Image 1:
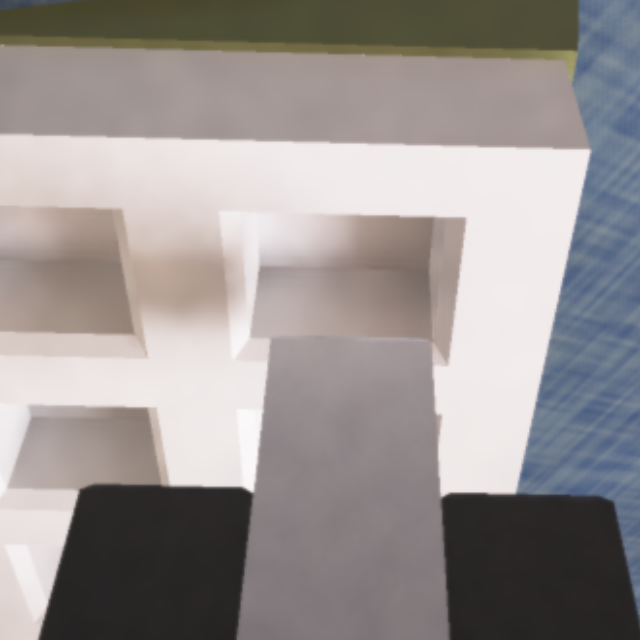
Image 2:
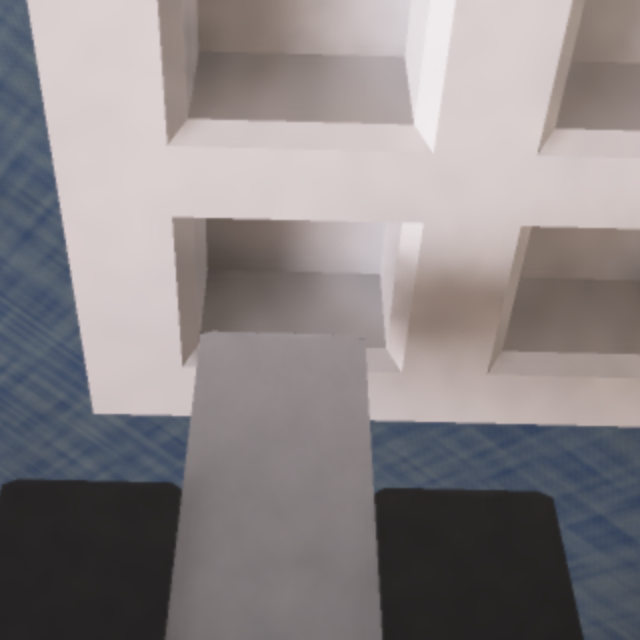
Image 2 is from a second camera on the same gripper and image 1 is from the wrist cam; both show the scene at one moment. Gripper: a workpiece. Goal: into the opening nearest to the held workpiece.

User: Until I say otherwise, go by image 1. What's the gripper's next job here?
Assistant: It's lined up and straight, so slide it straight in.
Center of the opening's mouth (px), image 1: (341, 294)
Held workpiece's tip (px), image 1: (350, 377)
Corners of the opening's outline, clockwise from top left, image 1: (237, 223), (447, 229), (434, 356), (247, 351)
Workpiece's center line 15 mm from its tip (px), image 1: (345, 559)
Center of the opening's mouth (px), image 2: (294, 300)
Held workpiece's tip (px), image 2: (281, 374)
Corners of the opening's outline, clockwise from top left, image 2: (190, 229), (403, 235), (387, 362), (197, 358)
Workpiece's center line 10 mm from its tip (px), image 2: (278, 492)
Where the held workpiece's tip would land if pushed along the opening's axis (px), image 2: (283, 294)
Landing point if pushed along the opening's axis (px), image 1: (352, 299)
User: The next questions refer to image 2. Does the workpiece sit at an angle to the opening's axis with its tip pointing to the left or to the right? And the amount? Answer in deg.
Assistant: 0°
